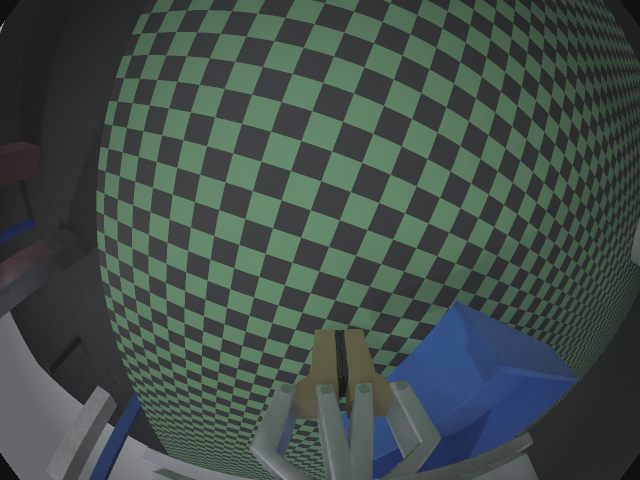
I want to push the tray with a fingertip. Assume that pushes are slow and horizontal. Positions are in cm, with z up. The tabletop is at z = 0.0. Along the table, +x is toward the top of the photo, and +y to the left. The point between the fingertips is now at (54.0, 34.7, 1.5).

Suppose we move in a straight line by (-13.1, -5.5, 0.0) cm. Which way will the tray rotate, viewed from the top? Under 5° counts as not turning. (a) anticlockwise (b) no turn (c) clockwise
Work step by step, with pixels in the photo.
The push goes from (338, 341) to (390, 430).
In the photo, it goes mostly down.
The center of mass is at (462, 410).
The push's line passes left of the center of mass.
Pushing down, left of the center of mass, turns it counterclockwise.
Answer: a
